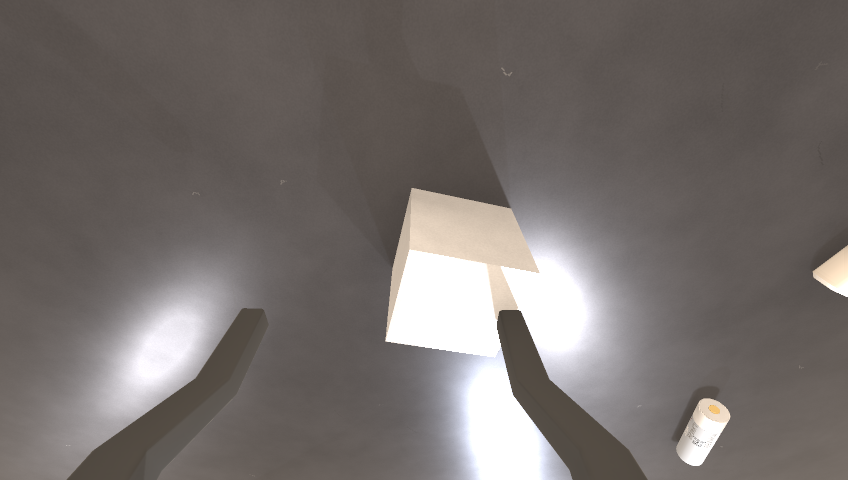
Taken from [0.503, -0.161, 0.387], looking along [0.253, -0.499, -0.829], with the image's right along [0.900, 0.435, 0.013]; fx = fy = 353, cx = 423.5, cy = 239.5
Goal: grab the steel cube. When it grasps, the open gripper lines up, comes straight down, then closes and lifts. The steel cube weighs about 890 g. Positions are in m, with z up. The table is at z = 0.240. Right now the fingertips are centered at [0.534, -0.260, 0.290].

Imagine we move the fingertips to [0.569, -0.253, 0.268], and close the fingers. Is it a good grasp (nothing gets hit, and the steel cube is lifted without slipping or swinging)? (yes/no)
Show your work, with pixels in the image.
Open fingertips: [366, 295] and [562, 297]
Their height above the table: 0.028 m
Way in: clear.
The fingers overlap it by 0.020 m from their tips.
Width at the pads: 0.048 m
Once gripped, the pads press on it about 5° from head-on.
Weight: about 890 g
Center of mass: [452, 270], 0.012 m horizontally from the middle of where it's gripped
The pads can hold that.
Answer: yes

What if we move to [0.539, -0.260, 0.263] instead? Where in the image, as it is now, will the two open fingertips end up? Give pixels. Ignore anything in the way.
[298, 276] and [495, 278]

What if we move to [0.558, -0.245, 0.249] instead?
[354, 250] and [540, 252]
